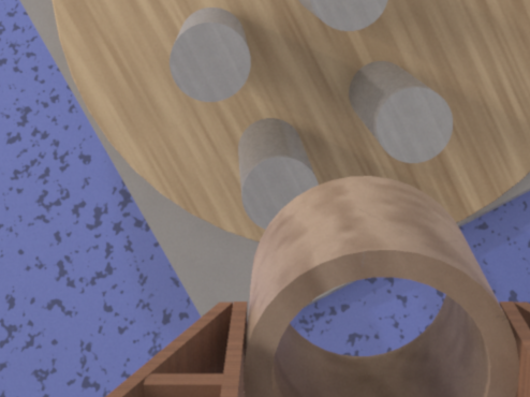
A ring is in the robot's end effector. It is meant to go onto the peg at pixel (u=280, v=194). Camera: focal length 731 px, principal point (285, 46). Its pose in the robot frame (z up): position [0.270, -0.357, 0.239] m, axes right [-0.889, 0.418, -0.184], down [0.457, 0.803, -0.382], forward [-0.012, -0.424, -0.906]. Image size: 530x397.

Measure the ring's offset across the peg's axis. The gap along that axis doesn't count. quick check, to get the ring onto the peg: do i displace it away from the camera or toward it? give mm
away from the camera, 14.1 mm
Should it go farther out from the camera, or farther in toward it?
Farther out from the camera, 14.1 mm.
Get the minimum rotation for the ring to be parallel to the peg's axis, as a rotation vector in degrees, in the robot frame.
[1, -5, 3]
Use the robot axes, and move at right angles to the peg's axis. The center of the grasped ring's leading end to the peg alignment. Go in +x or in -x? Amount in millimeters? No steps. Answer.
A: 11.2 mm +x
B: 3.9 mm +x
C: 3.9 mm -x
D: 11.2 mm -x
A
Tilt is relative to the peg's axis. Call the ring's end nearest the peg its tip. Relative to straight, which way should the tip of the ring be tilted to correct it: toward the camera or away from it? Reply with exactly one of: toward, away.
away
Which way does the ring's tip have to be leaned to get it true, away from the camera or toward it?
Away
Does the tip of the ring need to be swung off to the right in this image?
No.
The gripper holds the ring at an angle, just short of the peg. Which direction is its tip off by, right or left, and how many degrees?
Right, 5.7 degrees
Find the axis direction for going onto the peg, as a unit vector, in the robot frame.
[0.00, -0.57, -0.82]
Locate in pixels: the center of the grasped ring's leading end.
(361, 278)
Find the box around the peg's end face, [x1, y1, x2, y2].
[241, 157, 319, 231]
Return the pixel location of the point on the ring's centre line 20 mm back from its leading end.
(381, 376)
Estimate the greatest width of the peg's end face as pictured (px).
78 px
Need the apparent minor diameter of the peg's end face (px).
74 px
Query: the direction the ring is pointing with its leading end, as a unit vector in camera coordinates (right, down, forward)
[0.00, -0.20, 0.98]
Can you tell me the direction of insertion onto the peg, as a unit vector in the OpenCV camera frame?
[-0.09, -0.14, 0.99]
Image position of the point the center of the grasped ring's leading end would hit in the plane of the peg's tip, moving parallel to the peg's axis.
(299, 129)
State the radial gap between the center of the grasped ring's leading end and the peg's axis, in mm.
16.6 mm
